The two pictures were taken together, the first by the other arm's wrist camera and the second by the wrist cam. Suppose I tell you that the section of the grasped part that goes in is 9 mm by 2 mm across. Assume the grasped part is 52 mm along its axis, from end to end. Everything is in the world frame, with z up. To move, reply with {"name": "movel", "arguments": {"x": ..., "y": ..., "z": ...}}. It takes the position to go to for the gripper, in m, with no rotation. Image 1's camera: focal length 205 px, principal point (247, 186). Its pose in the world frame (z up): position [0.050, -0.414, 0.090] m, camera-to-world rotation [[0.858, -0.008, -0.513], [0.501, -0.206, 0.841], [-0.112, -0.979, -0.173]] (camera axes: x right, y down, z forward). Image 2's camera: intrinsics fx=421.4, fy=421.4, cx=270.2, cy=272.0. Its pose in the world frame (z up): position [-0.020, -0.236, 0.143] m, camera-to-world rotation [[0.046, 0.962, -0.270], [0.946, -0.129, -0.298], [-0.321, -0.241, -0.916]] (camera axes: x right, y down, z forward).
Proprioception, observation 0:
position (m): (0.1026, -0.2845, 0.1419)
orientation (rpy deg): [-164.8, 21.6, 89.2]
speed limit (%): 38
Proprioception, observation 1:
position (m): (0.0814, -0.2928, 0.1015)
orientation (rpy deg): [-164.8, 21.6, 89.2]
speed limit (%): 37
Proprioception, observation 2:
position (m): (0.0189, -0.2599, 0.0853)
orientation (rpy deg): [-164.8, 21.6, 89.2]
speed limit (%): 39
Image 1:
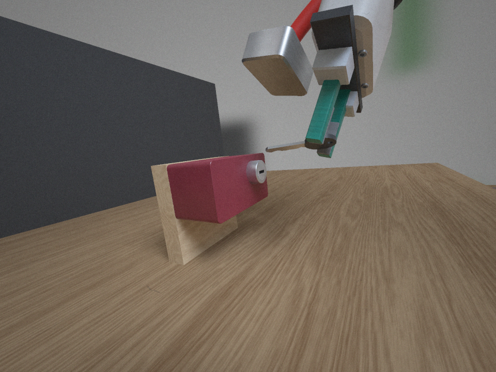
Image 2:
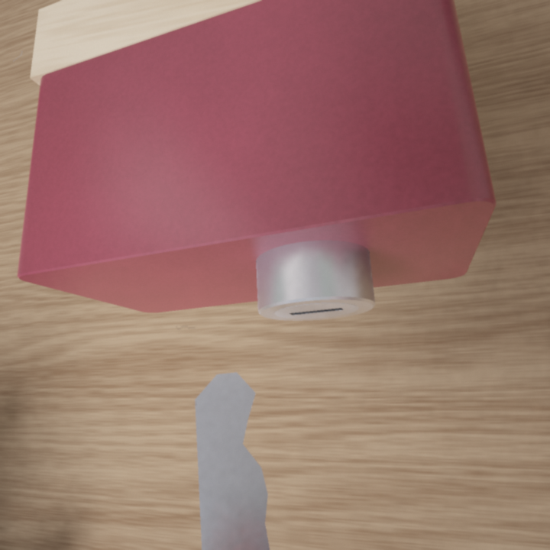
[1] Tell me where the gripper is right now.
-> (0.0189, -0.2599, 0.0853)
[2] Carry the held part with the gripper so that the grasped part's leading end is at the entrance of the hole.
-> {"name": "movel", "arguments": {"x": 0.0081, "y": -0.2506, "z": 0.0670}}
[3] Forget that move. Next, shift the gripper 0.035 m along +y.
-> {"name": "movel", "arguments": {"x": 0.0189, "y": -0.2249, "z": 0.0853}}
